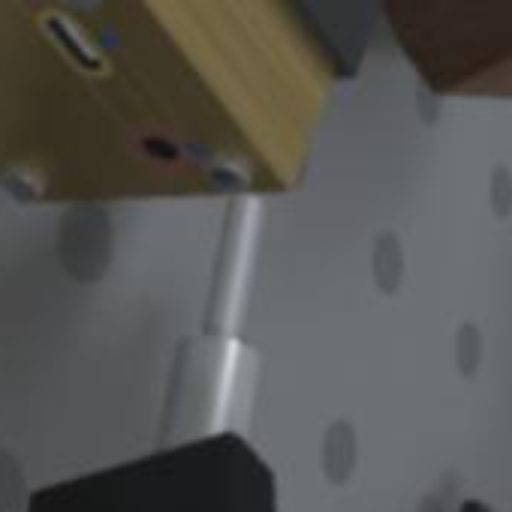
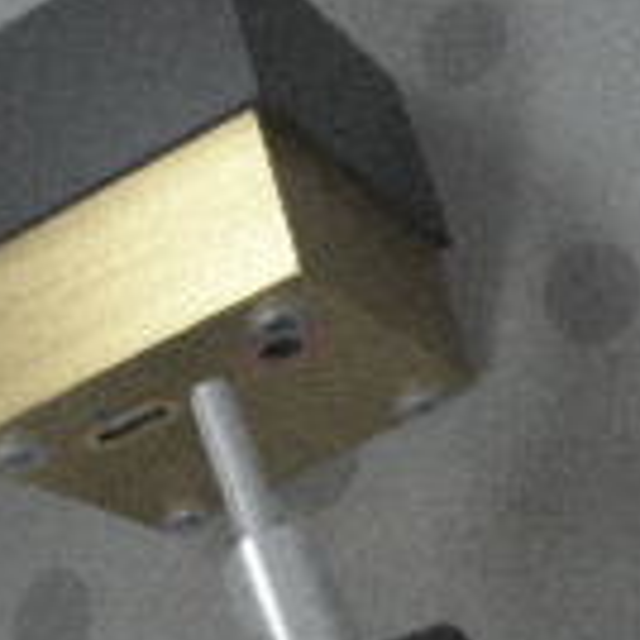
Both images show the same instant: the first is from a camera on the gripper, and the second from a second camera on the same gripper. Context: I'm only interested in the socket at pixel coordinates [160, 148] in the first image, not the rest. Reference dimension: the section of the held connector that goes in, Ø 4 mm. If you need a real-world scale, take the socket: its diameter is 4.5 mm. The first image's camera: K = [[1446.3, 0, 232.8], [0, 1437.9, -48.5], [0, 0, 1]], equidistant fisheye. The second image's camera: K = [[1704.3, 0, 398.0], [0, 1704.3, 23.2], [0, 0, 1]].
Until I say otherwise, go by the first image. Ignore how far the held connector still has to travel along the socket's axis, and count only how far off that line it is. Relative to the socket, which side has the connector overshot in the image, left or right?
Right
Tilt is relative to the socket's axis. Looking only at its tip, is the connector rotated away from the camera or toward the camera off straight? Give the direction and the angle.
Toward the camera, 3°
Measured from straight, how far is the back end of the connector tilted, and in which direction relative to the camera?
3°, away from the camera
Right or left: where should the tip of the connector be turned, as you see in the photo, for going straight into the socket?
right
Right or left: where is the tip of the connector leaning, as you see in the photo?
left
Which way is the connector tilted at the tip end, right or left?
Left
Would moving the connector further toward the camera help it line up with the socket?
No
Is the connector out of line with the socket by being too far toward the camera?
Yes
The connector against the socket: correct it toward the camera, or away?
away
